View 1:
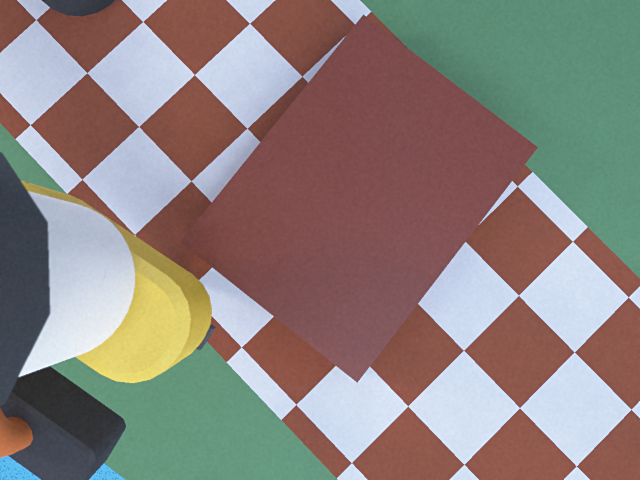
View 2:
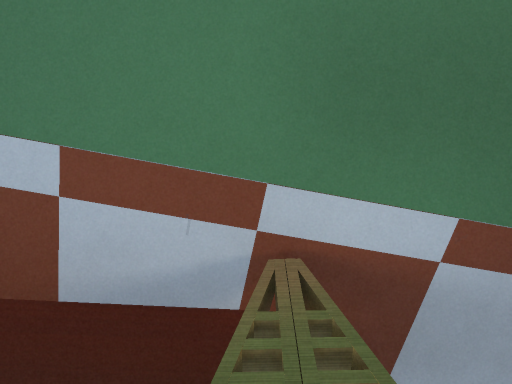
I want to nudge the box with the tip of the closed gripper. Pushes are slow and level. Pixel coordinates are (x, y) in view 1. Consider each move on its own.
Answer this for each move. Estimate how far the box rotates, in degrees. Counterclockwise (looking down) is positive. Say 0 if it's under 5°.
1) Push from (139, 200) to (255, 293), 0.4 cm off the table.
24
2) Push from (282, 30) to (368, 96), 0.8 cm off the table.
-16
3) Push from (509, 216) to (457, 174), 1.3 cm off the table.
13
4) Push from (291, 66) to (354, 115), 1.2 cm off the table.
-14
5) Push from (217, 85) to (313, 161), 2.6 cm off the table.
0
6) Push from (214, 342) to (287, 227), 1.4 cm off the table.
-7
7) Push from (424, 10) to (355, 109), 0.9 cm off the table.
10
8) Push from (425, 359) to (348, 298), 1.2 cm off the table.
-16
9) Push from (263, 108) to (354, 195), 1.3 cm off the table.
0
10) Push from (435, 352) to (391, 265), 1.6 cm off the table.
0
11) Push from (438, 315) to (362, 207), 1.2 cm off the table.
0
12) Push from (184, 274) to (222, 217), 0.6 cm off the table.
-9
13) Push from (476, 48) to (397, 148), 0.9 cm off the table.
0
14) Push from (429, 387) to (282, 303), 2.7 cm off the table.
-28
